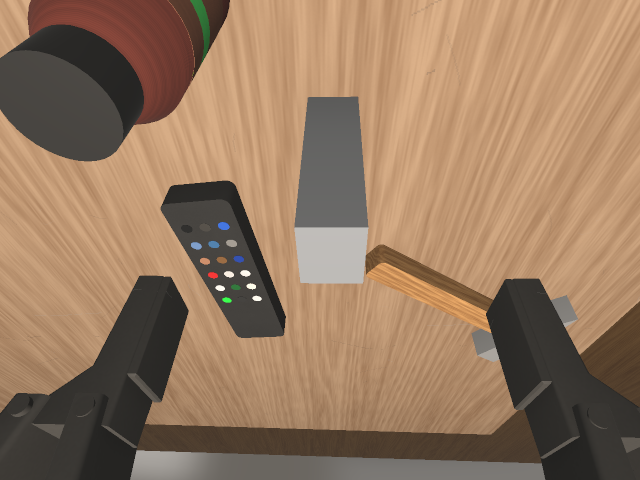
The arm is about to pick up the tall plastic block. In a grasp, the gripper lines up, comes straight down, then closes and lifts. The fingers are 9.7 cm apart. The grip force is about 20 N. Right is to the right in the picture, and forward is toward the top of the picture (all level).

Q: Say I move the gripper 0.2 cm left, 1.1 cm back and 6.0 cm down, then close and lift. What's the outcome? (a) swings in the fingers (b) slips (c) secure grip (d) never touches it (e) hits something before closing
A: c
